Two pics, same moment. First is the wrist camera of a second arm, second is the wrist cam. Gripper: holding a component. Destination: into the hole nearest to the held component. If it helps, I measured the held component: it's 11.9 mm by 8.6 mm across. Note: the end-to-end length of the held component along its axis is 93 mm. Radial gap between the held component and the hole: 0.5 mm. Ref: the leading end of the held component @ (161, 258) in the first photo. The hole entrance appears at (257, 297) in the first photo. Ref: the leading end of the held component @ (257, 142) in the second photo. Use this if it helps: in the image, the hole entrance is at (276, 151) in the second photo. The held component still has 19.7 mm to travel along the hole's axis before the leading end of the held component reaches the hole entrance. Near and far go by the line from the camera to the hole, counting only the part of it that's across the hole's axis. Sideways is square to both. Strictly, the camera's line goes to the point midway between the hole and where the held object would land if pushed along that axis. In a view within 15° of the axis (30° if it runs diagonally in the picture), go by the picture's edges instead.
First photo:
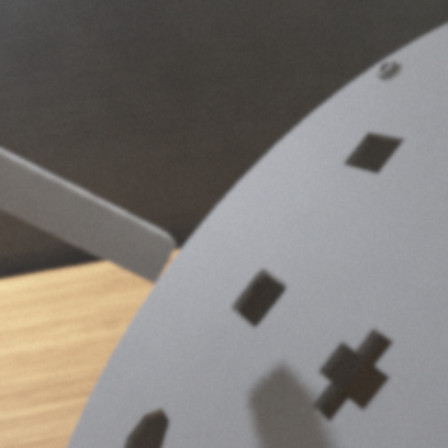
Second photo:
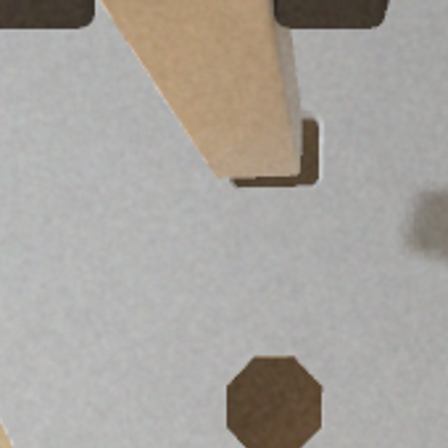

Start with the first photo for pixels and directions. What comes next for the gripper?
Tilt the component's tail end 10° toward the top of the picture and 4° toward the viewer, pivoting on its tip. Shift the component 0.0052 m toward the top of the picture and 0.0030 m toward the viewer. Then slide it straight in.
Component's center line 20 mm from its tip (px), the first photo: (66, 210)
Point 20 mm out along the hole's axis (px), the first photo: (181, 237)
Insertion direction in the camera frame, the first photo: [0.71, 0.54, 0.46]
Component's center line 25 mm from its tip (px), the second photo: (244, 106)
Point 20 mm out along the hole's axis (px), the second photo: (278, 97)
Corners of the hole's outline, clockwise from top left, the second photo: (232, 117), (319, 114), (319, 184), (232, 186)
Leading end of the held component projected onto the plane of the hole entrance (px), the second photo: (256, 189)
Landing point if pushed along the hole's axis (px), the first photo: (236, 314)
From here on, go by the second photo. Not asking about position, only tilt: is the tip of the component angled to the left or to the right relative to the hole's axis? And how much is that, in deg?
3° right
